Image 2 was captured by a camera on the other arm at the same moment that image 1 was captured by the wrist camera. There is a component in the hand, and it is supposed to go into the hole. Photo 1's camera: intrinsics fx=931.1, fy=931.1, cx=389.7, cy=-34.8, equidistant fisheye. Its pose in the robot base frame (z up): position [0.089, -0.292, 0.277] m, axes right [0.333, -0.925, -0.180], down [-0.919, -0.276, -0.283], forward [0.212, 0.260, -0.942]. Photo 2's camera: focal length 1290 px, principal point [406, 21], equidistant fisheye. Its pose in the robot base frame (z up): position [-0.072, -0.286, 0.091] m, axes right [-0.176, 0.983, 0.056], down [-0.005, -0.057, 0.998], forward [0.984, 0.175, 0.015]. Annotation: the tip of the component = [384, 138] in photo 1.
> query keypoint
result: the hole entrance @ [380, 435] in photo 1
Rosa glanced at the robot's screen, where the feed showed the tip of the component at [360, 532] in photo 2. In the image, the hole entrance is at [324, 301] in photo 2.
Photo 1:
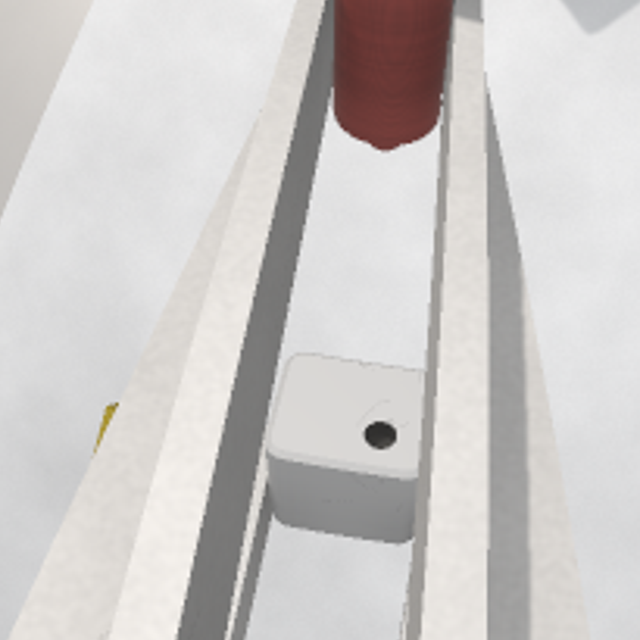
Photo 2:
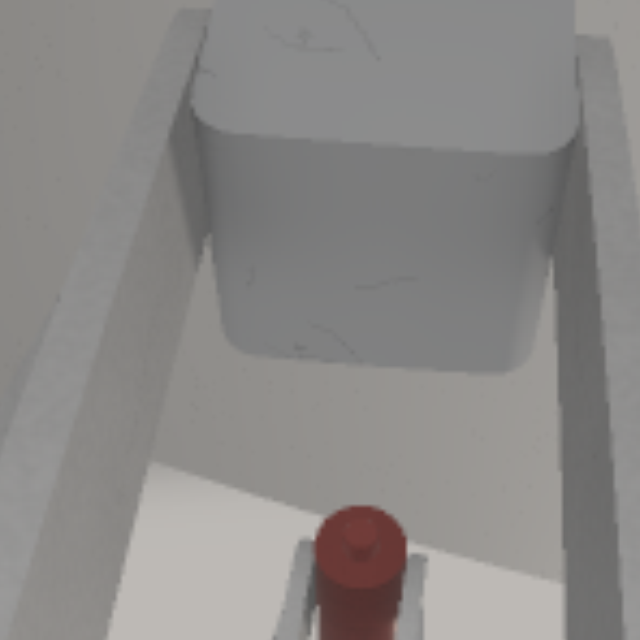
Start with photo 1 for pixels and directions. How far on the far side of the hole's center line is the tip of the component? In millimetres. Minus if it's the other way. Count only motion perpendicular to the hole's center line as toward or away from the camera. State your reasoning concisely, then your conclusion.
Photo 1: tip at [384, 138], hole at [380, 435]
Photo 2: tip at [360, 532], hole at [324, 301]
Let g be the gap along the axis, d the offset away from photo 1's camera, and s the offset to the right in photo 1
s ≈ -2.7 mm
In photo 1 it looks 36.6 mm out along the axis: 0.48 g + 0.88 d + 0.01 s = 36.6
In photo 2 it looks 32.4 mm out along the axis: 0.56 g - 0.81 d - 0.18 s = 32.4
Solving: g = 65.5 mm, d = 5.9 mm
So: 5.9
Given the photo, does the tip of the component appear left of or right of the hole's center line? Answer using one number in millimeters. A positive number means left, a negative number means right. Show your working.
Tip at [384, 138], hole at [380, 435]
Gap along the axis ≈ 65.3 mm
Pushed straight in, it lands at [367, 406]
Its miss has a component of 15.8 px left
Scale that way ≈ 5.8 px/mm
Offset = 15.8 / 5.8 = 2.7 mm
So: 2.7
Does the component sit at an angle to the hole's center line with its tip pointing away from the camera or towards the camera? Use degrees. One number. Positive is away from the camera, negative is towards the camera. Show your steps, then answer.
Tip at [384, 138]
10 mm back along its center line: [388, 77]
If it were straight, that would be at [388, 76]
The difference has a component of 0.0 px towards the camera
At about 5.3 px/mm, that's 0.0 / 5.3 = 0.0 mm
Its back end leans asin(0.0 / 10) = 0° that way
So: 0
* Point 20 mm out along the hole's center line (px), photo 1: [386, 374]
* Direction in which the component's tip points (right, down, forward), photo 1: [-0.05, 0.84, 0.53]
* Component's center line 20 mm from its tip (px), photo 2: [360, 585]
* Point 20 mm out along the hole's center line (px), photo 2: [327, 406]
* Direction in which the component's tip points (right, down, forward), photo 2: [0.03, -0.73, -0.69]
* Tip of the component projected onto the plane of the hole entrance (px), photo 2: [363, 256]
